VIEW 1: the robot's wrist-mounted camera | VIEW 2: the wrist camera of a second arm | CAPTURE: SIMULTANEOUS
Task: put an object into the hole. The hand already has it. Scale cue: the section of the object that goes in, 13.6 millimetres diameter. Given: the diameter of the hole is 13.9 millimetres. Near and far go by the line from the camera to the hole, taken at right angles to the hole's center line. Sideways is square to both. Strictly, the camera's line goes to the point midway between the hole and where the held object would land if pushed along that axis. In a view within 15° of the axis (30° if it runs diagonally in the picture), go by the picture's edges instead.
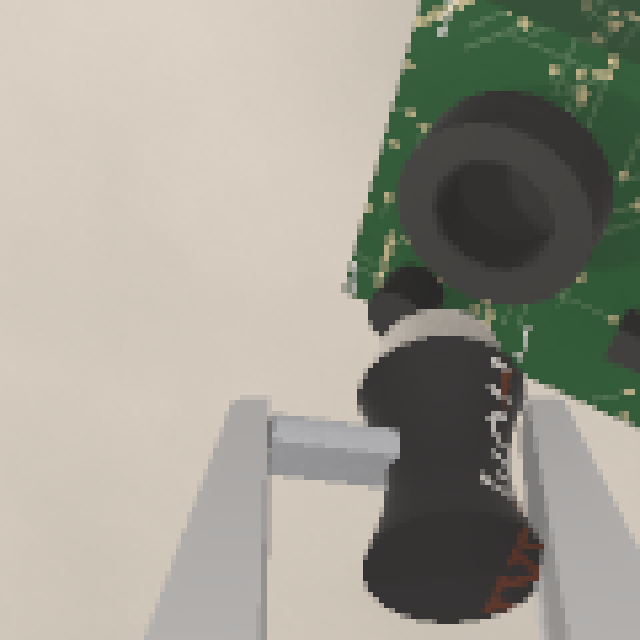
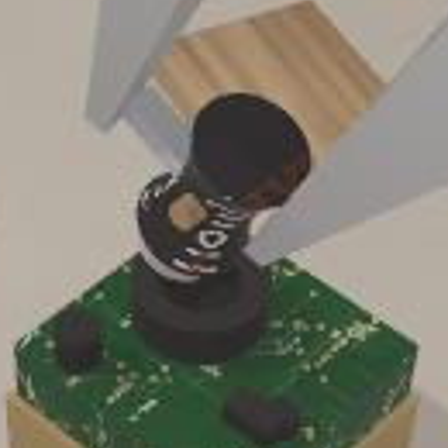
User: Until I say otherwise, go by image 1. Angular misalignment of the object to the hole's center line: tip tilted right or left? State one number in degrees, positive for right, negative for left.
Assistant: -24.9
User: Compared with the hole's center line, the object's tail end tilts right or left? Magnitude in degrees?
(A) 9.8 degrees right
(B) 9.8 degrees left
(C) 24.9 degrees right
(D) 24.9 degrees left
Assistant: C
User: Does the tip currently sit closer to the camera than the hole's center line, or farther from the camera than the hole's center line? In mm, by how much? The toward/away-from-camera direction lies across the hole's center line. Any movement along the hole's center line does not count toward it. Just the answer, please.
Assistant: 7.7 mm farther
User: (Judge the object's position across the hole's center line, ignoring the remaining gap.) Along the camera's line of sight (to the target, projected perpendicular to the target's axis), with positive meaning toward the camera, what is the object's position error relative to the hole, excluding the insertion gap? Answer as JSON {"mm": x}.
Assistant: {"mm": -7.7}
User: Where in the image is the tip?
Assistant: (437, 352)
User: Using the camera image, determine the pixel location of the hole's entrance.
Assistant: (492, 218)
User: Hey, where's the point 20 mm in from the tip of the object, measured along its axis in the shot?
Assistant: (448, 488)
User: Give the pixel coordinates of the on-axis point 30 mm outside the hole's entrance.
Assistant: (390, 369)
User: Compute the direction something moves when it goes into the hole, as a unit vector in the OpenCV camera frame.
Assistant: [0.42, -0.63, 0.65]
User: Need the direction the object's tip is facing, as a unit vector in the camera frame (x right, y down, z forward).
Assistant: [0.00, -0.75, 0.66]
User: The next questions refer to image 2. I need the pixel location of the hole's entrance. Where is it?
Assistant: (201, 278)
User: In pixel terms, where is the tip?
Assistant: (177, 242)
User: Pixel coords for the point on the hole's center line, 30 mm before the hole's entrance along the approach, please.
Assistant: (209, 142)
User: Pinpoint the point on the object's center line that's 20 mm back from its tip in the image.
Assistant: (224, 184)
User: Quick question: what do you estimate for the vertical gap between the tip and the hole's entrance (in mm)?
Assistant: 15.6
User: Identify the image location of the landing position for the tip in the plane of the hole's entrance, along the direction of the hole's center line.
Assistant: (175, 309)
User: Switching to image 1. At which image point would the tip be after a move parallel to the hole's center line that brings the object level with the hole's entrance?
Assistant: (486, 277)
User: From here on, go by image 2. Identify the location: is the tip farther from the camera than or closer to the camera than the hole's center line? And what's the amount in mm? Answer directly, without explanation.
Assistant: 7.2 mm closer
